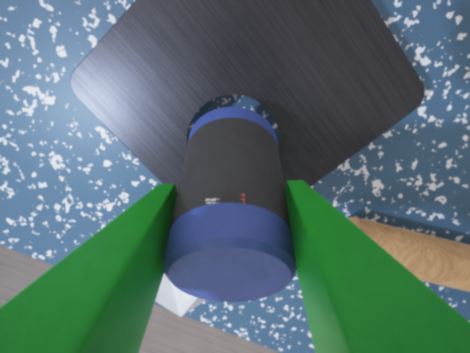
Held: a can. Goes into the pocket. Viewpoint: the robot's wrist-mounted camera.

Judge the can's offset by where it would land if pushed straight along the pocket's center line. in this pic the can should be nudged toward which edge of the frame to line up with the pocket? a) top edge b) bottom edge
b
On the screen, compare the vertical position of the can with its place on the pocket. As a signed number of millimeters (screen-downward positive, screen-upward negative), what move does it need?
+2 mm
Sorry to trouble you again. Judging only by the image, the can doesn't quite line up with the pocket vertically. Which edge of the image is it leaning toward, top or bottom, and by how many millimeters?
Top, 2 mm
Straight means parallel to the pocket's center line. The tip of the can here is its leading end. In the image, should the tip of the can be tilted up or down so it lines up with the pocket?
down
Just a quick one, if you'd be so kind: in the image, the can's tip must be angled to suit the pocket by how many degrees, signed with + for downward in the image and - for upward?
+26°
